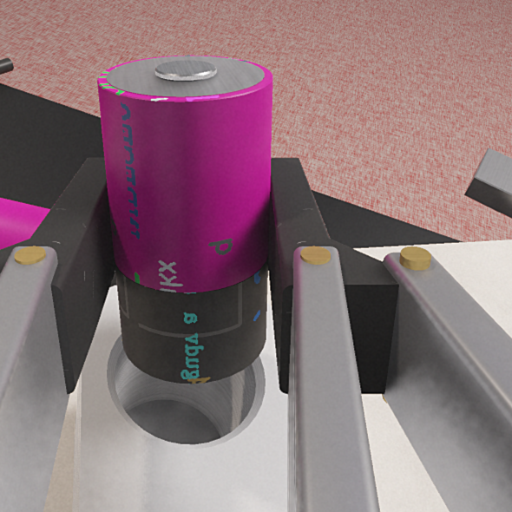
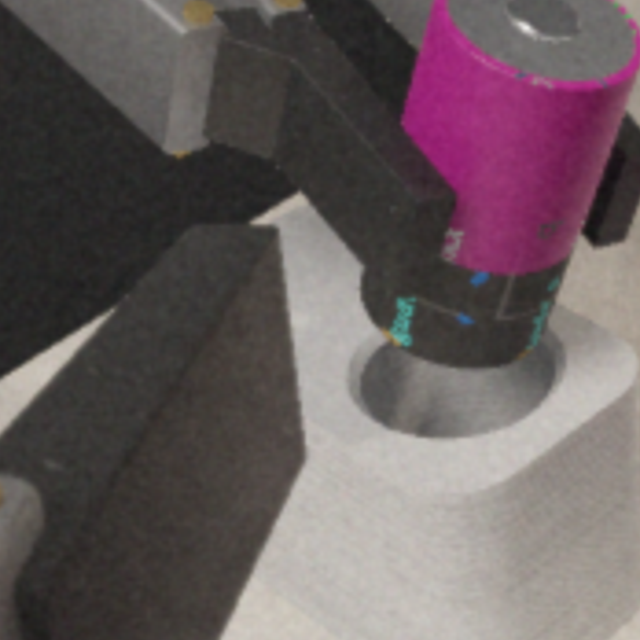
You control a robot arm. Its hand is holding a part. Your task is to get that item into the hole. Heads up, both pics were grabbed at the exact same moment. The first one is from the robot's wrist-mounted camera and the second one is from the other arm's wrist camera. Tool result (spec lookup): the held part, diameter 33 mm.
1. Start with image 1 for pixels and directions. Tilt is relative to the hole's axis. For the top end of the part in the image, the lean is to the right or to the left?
left

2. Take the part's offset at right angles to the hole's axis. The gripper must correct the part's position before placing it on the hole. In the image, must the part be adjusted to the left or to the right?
To the right

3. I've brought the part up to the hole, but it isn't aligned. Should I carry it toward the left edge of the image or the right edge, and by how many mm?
The right edge, 0.6 mm

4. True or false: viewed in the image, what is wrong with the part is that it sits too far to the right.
False

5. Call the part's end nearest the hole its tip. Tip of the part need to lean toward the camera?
No

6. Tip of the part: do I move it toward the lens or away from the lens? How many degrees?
Away from the lens, 13°

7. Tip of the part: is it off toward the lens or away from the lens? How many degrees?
Toward the lens, 13°
